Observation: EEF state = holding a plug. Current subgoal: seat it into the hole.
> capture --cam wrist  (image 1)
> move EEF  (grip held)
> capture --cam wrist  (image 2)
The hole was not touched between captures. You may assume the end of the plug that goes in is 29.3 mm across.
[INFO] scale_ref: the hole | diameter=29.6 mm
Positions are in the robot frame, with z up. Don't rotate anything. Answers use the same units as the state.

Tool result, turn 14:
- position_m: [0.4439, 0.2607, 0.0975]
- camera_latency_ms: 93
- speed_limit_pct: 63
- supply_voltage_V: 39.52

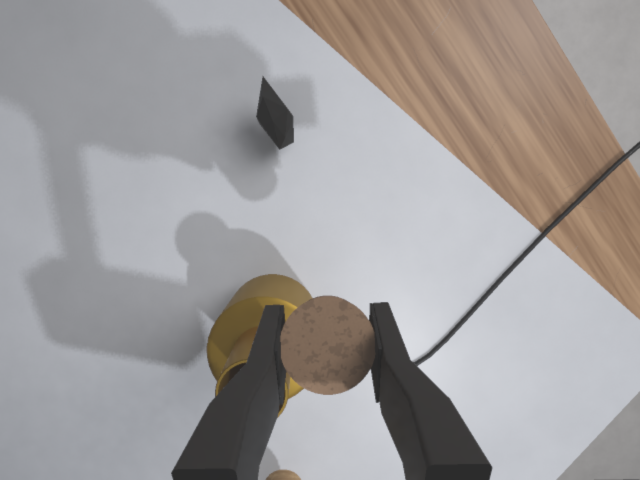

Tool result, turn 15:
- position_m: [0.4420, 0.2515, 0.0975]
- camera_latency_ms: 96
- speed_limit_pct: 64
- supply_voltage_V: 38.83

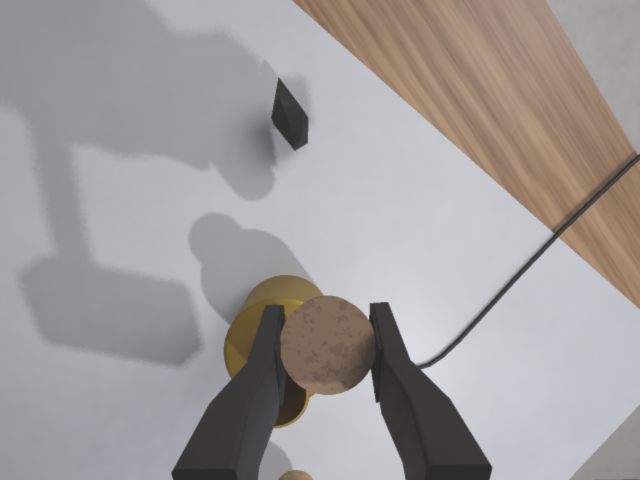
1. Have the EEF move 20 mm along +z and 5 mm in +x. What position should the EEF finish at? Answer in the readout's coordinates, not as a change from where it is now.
[0.4470, 0.2515, 0.1175]
